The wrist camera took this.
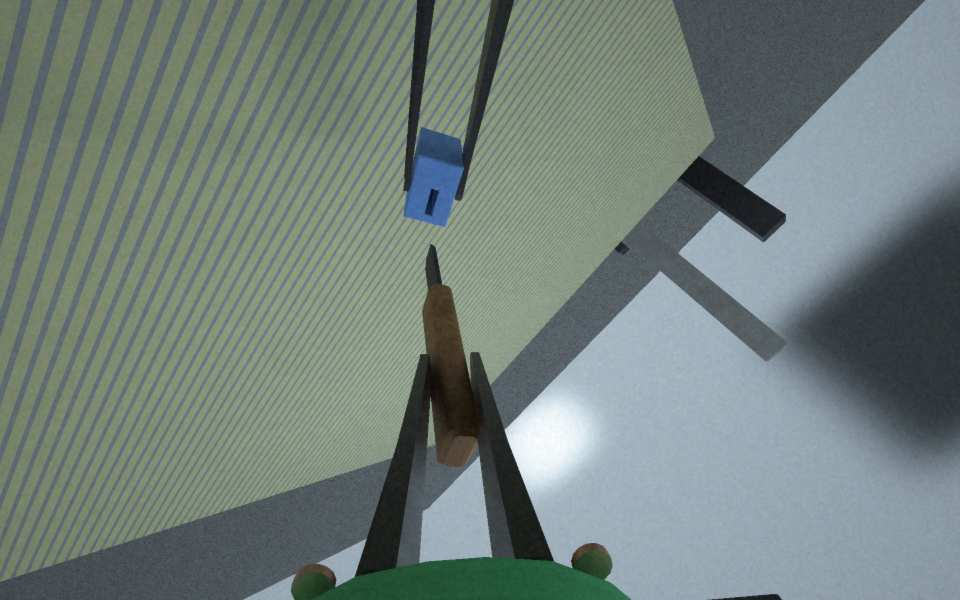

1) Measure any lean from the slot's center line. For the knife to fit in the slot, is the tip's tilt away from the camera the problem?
Yes

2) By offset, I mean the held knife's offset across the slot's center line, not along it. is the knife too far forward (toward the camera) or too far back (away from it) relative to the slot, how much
too far back, 19.3 mm

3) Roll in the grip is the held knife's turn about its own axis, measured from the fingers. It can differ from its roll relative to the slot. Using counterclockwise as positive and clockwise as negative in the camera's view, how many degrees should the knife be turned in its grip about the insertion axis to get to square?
+17.3°

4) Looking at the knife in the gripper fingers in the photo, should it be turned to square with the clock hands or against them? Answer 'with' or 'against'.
against

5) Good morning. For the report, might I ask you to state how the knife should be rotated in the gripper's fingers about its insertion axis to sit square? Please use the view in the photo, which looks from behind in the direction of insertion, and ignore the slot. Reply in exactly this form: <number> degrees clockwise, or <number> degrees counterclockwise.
17.3 degrees counterclockwise

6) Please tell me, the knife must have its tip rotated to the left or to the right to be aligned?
To the right.
